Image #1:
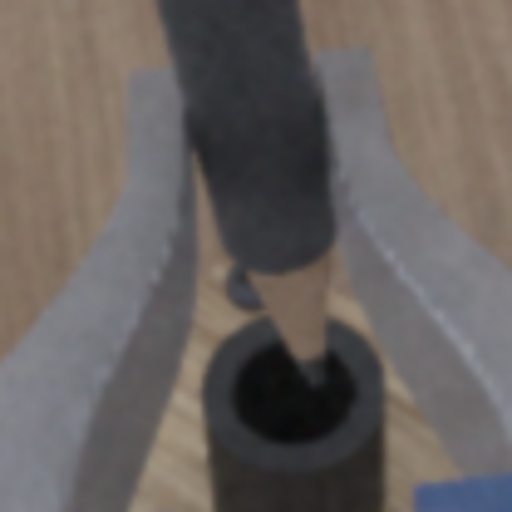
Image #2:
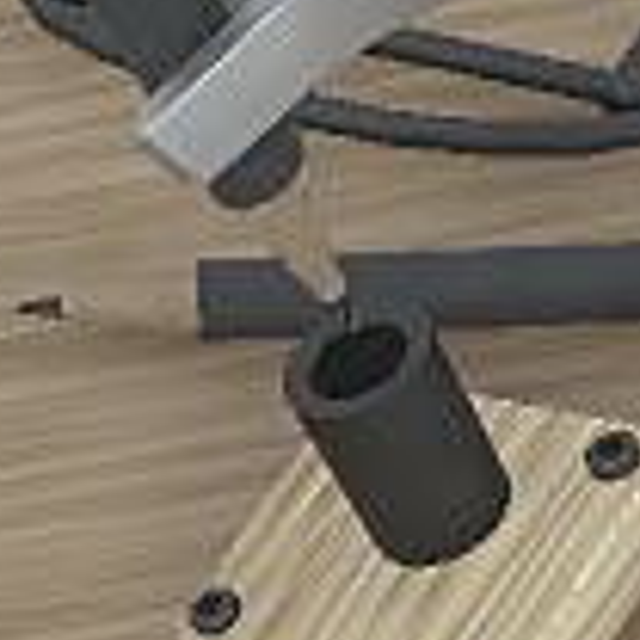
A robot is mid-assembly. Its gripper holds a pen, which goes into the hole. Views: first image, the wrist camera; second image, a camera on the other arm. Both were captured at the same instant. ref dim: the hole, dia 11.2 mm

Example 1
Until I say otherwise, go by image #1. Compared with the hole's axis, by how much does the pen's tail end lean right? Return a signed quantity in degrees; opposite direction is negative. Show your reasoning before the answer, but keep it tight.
Leading end at (316, 381)
30 mm back along its center line: (268, 175)
If it were straight, that would be at (310, 173)
The difference has a component of 41.8 px left
At about 12.5 px/mm, that's 41.8 / 12.5 = 3.3 mm
Its tail end leans asin(3.3 / 30) = 6° that way, so its leading end points right
Answer: -6

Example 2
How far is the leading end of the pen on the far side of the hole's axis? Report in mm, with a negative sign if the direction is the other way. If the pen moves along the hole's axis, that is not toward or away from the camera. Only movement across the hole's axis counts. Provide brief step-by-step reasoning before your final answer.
Image #1: leading end at (316, 381), hole at (294, 388)
Image #2: leading end at (353, 327), hole at (356, 358)
Let g be the gap along the axis, d the offset away from image #1's camera, and s the offset to the right in image #1
s ≈ 2.1 mm
In image #1 it looks 0.6 mm out along the axis: 0.54 g + 0.84 d - 0.01 s = 0.6
In image #2 it looks 2.9 mm out along the axis: 0.8 g + 0.16 d + 0.58 s = 2.9
Solving: g = 2.2 mm, d = -0.7 mm
Answer: -0.7
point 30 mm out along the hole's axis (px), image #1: (285, 184)
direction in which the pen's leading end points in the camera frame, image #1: [0.12, 0.69, 0.71]
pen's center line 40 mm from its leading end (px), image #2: (177, 38)
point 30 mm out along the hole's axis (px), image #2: (229, 132)
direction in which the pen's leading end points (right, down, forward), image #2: [0.38, 0.45, 0.81]
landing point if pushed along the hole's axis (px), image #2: (362, 342)
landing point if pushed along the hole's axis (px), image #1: (316, 395)

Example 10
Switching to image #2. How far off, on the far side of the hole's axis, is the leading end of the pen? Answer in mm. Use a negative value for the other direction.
+1.8

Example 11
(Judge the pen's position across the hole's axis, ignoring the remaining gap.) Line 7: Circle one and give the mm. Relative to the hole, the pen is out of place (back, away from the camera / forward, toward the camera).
Back, away from the camera, 1.8 mm
